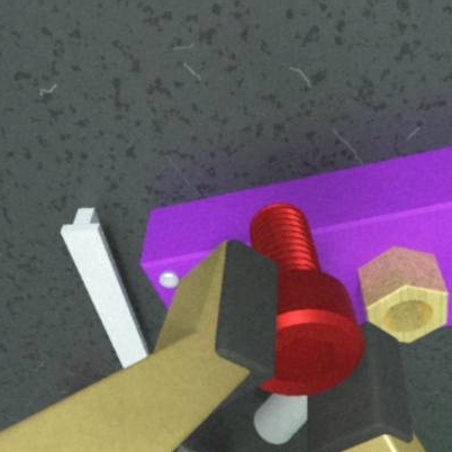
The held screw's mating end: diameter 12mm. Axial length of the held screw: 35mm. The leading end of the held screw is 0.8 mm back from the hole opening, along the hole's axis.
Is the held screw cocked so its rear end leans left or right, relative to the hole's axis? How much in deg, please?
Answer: Right, 5°
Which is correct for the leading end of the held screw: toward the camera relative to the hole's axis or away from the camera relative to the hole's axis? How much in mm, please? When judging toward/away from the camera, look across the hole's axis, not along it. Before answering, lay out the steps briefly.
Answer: Tip at [278, 227], hole at [407, 316]
Gap along the axis ≈ 0.8 mm
Pushed straight in, it lands at [278, 225]
Its miss has a component of 113.8 px toward the camera
Scale that way ≈ 3.15 px/mm
Offset = 113.8 / 3.15 = 36.1 mm
So: Toward, 36.1 mm
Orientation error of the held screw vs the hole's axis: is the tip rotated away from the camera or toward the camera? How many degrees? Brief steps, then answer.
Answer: Tip at [278, 227]
30 mm back along its center line: [299, 337]
If it were straight, that would be at [287, 350]
The difference has a component of 9.7 px toward the camera
At about 4.01 px/mm, that's 9.7 / 4.01 = 2.4 mm
Its rear end leans asin(2.4 / 30) = 5° that way, so its tip points away from the camera
So: Away, 5°
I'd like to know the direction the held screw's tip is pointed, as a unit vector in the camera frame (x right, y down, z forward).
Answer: [-0.13, -0.67, 0.73]
